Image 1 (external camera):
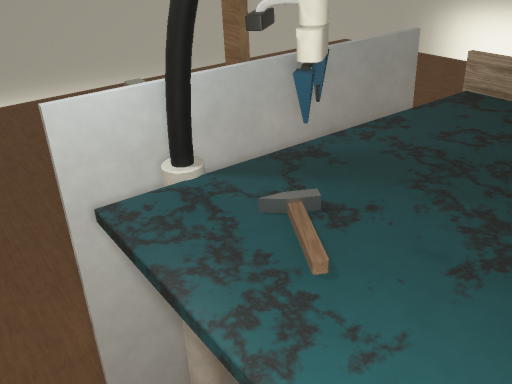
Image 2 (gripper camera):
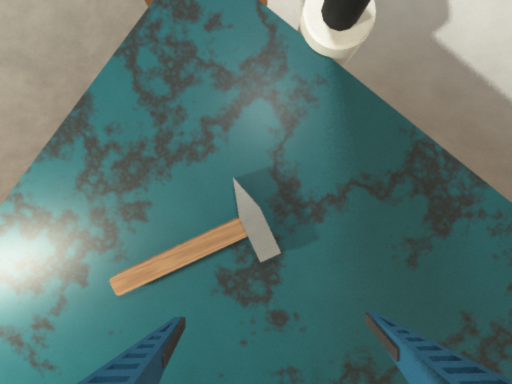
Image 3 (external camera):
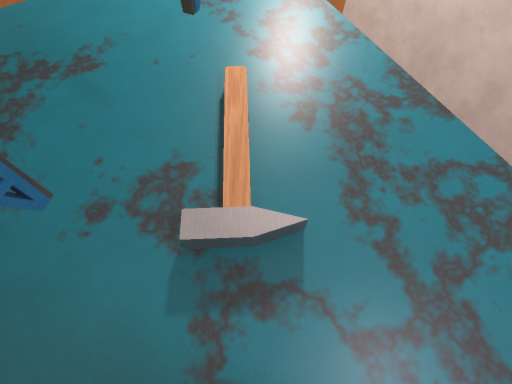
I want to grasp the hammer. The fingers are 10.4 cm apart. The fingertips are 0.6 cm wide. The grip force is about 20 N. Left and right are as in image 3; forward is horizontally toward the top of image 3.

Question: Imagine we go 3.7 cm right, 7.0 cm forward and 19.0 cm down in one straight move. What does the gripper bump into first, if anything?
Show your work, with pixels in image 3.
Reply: Path of the gripper's tip: (130, 87) to (244, 173)
Height above the table: 17.8 cm to -1.2 cm
After 16.3 cm, a finger hits the hammer at (212, 214).
Answer: The hammer
